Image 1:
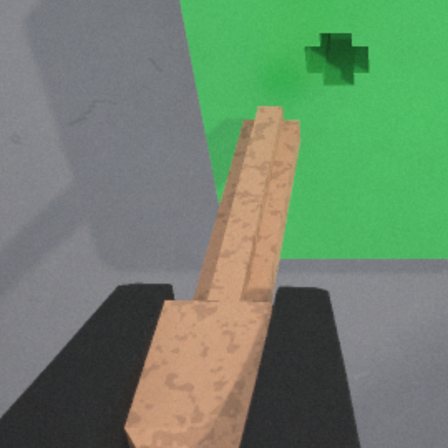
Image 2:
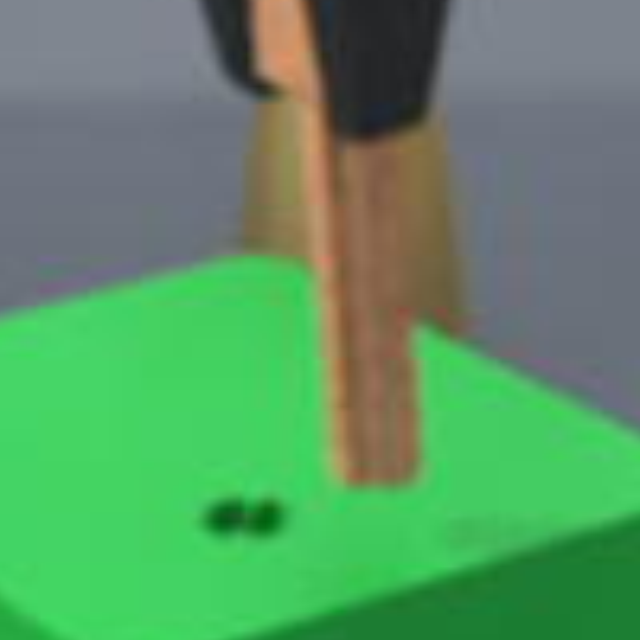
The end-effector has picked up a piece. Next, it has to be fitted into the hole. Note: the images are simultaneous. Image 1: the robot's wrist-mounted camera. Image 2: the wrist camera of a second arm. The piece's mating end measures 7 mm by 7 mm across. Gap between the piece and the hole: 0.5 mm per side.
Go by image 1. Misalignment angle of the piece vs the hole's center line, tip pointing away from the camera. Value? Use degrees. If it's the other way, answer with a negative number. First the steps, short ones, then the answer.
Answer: If it were straight, the piece would be seen about 39° from end-on
It's seen about 36° from end-on
Its back end leans 39 - 36 = 3° nearer to the camera, so its tip points further from the camera
So: 3

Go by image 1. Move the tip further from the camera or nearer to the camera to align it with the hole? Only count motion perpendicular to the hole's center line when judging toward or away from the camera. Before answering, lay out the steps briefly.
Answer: Image 1: tip at (272, 127), hole at (337, 59)
Image 2: tip at (376, 476), hole at (248, 517)
Let g be the gap along the axis, d the offset away from image 1's camera, and s the offset to the right in image 1
s ≈ -6.5 mm
In image 1 it looks 9.6 mm out along the axis: 0.56 g + 0.82 d + 0.04 s = 9.6
In image 2 it looks 3.1 mm out along the axis: 0.91 g + 0.15 d + 0.38 s = 3.1
Solving: g = 4.7 mm, d = 8.8 mm
So: nearer
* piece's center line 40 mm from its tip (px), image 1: (213, 385)
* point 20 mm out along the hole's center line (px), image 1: (323, 164)
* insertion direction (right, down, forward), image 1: [0.03, -0.60, 0.80]
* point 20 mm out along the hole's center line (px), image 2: (242, 290)
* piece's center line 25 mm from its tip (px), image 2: (353, 189)
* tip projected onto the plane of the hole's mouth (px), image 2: (376, 529)
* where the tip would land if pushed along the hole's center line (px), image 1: (277, 105)
